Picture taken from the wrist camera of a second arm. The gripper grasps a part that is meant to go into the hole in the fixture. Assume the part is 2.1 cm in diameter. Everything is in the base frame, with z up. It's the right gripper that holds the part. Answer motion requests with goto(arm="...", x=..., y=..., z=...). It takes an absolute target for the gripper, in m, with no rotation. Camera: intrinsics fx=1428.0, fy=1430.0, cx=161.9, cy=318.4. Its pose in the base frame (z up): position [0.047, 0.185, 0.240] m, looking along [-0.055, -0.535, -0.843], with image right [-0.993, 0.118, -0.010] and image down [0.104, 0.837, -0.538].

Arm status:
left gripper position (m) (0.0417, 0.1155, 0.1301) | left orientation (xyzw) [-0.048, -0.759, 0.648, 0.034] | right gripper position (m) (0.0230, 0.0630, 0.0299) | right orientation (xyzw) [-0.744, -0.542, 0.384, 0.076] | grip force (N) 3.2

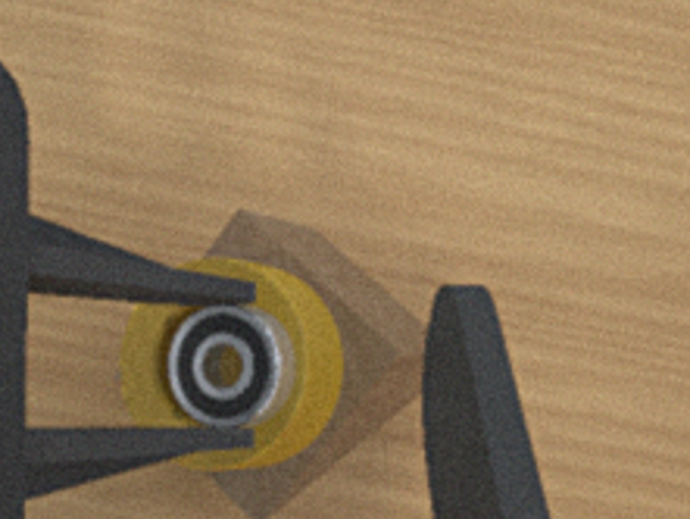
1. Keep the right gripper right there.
goto(arm="right", x=0.0230, y=0.0630, z=0.0299)
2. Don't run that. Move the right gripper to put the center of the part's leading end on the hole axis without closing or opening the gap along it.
goto(arm="right", x=0.0281, y=0.0604, z=0.0275)
